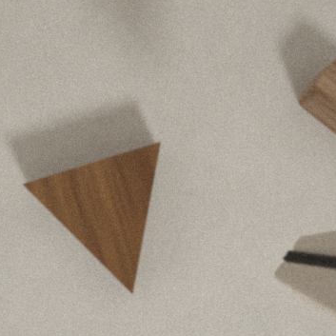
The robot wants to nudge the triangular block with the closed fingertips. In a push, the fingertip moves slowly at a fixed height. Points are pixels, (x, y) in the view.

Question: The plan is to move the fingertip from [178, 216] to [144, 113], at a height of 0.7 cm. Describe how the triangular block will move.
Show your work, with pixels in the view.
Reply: In the view, it goes mostly up.
The center of mass is at [105, 206].
The push's line passes right of the center of mass.
Pushing up, right of the center of mass, turns it counterclockwise.
Answer: It slides, and turns counterclockwise by about 20° (seen from above).
